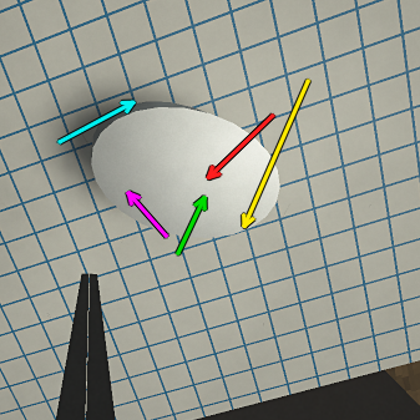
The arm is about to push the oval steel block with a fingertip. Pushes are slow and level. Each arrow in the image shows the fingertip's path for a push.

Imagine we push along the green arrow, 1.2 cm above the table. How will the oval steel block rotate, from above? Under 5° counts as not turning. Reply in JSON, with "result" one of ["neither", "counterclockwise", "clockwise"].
{"result": "counterclockwise"}
